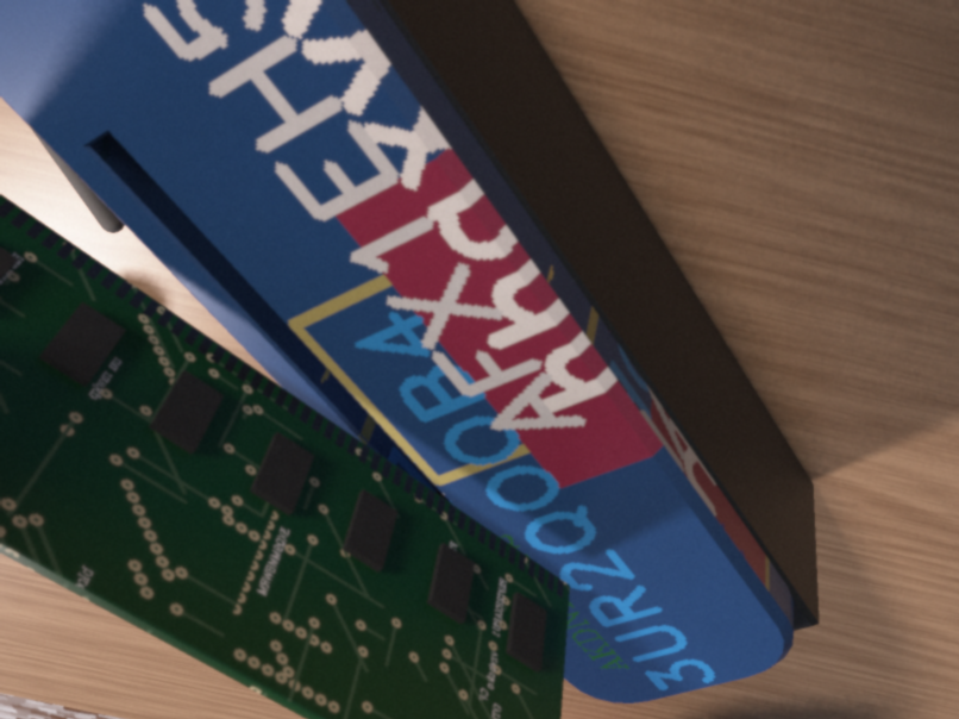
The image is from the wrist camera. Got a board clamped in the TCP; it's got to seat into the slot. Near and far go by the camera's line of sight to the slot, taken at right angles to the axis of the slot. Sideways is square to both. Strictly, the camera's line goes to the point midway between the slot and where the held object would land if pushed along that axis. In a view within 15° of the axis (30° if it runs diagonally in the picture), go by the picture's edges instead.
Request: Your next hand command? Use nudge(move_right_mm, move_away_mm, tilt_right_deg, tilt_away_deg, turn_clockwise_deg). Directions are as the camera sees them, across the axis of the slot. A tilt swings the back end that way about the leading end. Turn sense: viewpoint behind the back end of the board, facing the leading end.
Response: nudge(6.9, 1.8, -2, 7, 16)
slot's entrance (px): (360, 422)
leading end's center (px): (311, 411)
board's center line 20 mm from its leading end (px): (274, 503)
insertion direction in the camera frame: [0.10, -0.69, 0.72]
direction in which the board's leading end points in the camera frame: [0.02, -0.62, 0.79]
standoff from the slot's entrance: 3.6 mm
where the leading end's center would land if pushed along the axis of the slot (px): (319, 395)
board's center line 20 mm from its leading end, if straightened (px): (264, 514)
